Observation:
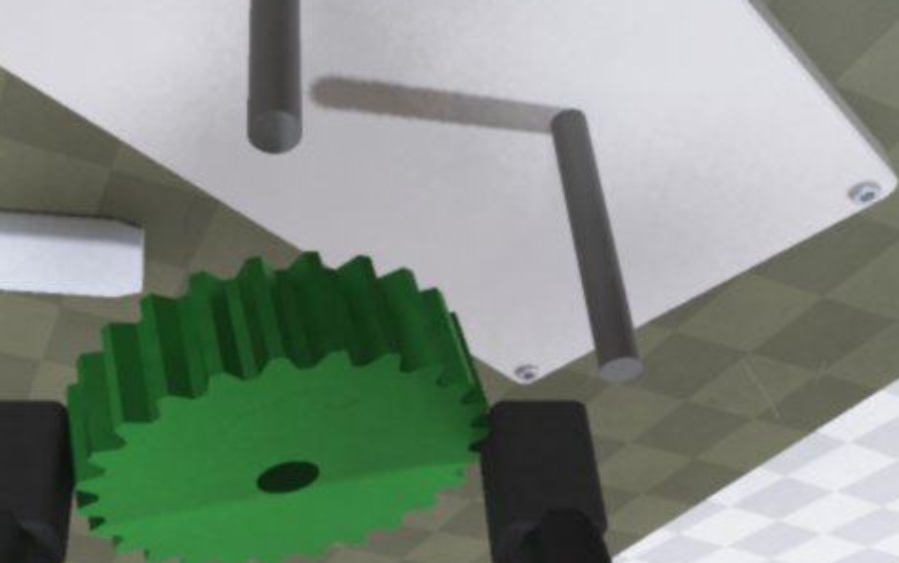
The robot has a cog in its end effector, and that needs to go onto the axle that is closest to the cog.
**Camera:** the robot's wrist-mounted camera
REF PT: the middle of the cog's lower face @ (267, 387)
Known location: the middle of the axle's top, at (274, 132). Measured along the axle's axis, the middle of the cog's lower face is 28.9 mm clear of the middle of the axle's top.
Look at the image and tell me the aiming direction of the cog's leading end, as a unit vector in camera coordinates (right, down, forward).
[-0.19, -0.84, 0.50]
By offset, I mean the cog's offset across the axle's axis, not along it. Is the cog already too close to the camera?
No
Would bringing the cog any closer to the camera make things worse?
No
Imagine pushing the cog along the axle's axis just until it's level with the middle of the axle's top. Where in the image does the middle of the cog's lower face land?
(268, 196)
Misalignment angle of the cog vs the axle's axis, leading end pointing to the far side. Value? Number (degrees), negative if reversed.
-1
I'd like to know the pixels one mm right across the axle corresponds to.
8.5
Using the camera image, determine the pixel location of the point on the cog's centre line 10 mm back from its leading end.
(284, 464)
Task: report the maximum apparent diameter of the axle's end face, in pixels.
56
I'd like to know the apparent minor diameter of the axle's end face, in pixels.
43
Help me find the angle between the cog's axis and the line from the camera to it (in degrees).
57
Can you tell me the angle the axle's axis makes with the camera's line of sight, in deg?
42
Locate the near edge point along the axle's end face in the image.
(274, 110)
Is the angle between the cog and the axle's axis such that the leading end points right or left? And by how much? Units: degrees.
11 degrees left
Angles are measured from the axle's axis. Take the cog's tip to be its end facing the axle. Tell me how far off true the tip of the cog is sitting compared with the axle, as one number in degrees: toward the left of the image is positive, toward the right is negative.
11°
